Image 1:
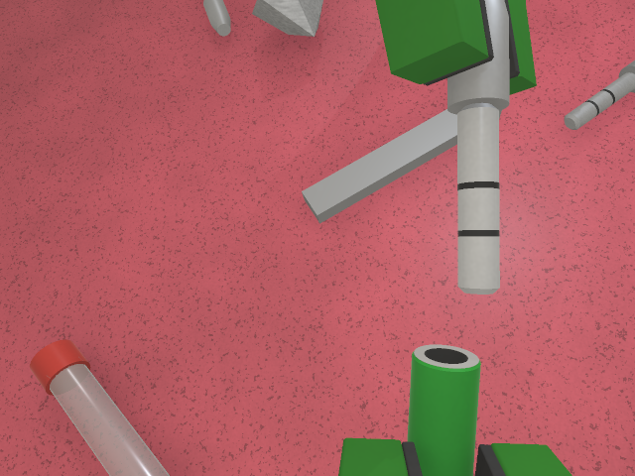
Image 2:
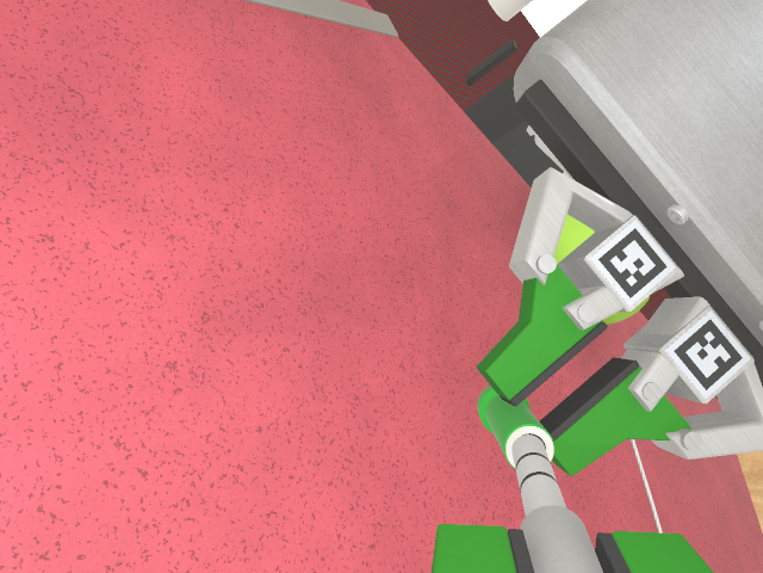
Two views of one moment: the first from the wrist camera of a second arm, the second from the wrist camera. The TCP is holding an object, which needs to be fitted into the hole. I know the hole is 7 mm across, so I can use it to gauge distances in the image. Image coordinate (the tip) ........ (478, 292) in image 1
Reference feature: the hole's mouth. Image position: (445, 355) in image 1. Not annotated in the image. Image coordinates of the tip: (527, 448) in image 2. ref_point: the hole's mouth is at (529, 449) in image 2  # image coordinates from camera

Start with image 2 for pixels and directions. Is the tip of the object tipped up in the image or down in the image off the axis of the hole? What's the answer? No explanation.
up
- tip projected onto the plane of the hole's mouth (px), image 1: (474, 357)
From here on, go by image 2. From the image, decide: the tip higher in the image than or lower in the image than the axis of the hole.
higher
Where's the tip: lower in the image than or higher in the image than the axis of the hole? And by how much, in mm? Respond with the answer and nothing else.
higher, 3.7 mm
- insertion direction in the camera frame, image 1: [-0.03, 0.99, 0.11]
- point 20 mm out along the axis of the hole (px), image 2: (553, 485)
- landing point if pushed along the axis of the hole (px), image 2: (517, 432)
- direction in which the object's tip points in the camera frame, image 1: [0.00, 1.00, -0.02]
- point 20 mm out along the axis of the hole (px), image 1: (453, 234)
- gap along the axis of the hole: 10.8 mm
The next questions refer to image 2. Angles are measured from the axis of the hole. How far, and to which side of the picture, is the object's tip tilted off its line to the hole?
4.8° to the right
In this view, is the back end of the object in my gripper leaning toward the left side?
Yes
